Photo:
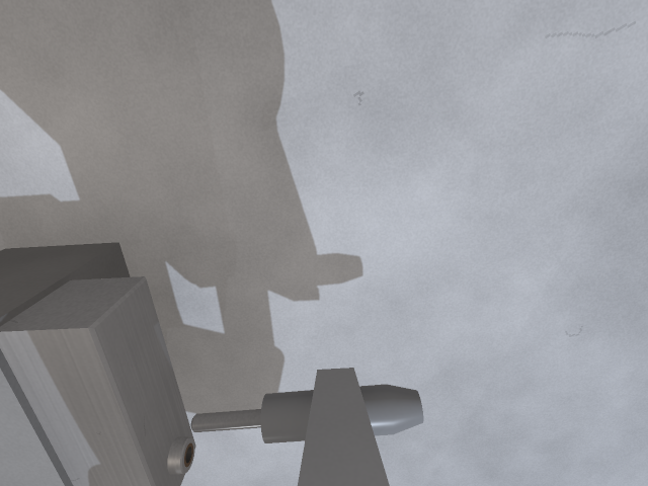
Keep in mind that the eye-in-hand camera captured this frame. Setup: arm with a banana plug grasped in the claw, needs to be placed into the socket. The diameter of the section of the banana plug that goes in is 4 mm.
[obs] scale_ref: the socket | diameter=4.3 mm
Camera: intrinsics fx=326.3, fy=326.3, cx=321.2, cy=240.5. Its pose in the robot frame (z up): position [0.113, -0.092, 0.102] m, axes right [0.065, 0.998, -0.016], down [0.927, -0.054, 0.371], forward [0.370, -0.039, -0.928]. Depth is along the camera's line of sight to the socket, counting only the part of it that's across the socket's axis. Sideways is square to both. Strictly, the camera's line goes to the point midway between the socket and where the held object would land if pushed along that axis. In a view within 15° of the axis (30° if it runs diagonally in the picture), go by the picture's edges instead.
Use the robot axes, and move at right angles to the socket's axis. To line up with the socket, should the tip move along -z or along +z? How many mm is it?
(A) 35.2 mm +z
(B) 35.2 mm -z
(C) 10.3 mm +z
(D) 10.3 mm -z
D
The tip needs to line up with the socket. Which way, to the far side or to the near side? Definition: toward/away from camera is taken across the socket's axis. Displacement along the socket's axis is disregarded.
far side
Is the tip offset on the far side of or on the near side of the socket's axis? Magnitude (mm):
near side, 26.6 mm
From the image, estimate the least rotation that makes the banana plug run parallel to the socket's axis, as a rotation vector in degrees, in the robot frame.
[0, 0, -3]
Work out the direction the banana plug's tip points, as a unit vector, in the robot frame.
[0.05, -1.00, 0.00]
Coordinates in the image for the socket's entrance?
(188, 454)
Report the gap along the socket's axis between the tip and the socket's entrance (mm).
10.9 mm
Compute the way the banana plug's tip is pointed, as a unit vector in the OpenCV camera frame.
[-0.99, 0.11, 0.06]
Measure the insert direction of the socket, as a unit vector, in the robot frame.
[0.00, -1.00, 0.00]
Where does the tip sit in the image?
(193, 423)
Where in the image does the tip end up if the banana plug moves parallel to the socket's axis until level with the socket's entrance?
(149, 424)
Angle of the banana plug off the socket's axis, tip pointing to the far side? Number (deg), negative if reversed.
2
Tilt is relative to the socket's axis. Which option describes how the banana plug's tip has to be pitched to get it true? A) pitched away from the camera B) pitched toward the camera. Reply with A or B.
B
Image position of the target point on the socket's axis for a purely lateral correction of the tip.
(224, 453)
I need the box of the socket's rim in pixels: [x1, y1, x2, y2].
[185, 446, 191, 463]
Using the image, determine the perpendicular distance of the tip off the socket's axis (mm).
27.6 mm
